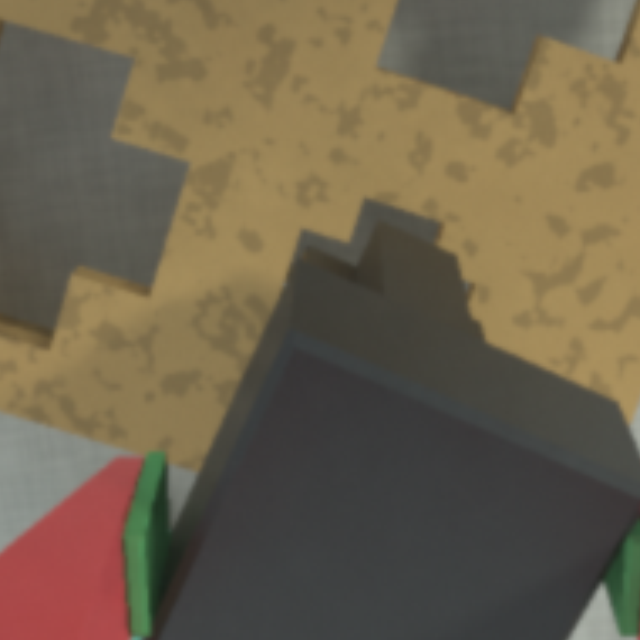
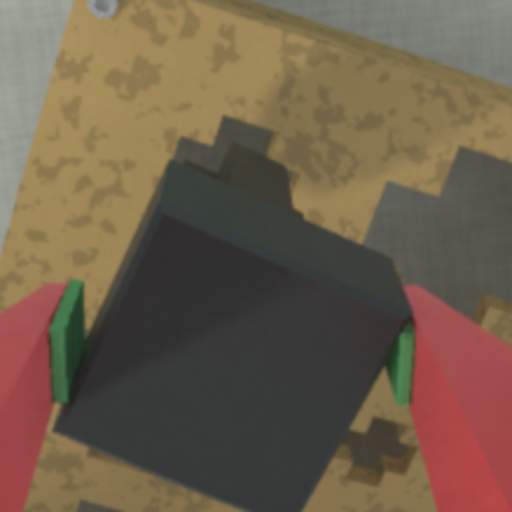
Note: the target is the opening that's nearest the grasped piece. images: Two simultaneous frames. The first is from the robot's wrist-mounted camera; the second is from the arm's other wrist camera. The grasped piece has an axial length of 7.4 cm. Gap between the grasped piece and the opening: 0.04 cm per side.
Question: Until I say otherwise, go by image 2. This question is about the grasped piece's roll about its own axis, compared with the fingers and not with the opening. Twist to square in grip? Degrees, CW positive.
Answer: -25°
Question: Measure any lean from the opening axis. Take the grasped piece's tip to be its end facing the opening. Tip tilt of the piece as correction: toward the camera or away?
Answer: As correction, the tip should be tilted 5° toward the camera.
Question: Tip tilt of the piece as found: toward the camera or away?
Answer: As found, the tip is tilted 5° away from the camera.
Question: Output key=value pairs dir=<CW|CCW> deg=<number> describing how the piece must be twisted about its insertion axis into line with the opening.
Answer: dir=CCW deg=7
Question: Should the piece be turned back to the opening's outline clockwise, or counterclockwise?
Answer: counterclockwise
